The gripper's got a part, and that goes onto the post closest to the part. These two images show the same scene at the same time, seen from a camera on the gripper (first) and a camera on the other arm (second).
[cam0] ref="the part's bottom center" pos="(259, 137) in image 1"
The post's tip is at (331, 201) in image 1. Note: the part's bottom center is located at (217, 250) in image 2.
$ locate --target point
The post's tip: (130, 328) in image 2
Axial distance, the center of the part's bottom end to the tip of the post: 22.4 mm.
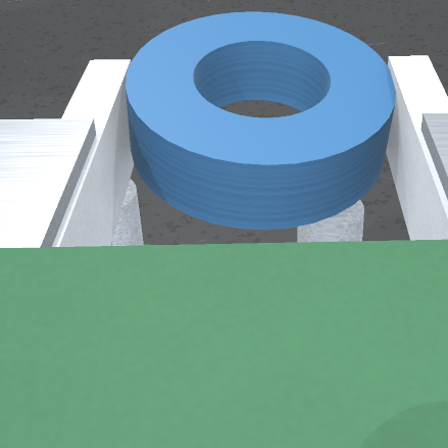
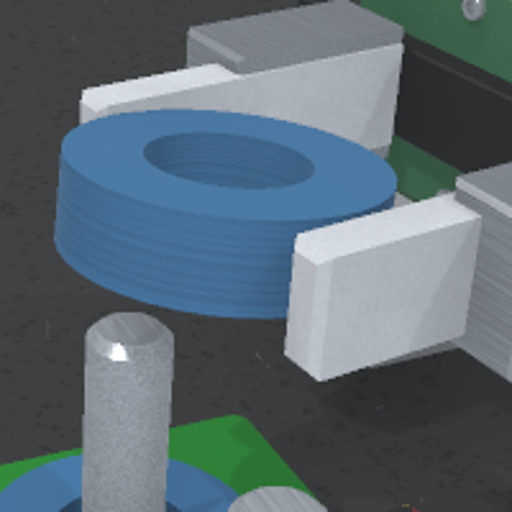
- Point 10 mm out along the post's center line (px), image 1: (332, 167)
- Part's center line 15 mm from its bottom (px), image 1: (262, 80)
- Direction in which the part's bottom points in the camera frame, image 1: [-0.06, 0.83, 0.56]
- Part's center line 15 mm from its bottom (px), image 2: (228, 165)
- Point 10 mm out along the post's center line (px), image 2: (132, 280)
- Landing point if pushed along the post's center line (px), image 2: (209, 364)
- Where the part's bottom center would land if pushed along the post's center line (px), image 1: (260, 218)
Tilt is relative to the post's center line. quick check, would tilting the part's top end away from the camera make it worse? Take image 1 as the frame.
no
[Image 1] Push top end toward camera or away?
away
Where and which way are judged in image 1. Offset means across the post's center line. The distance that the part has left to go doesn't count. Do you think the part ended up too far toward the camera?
Yes
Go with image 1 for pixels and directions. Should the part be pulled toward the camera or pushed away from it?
pushed
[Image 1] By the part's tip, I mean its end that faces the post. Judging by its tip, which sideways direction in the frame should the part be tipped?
Right
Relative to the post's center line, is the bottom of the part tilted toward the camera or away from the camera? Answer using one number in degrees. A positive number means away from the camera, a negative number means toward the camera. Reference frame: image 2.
-6
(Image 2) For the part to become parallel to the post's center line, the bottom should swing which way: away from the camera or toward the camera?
Away
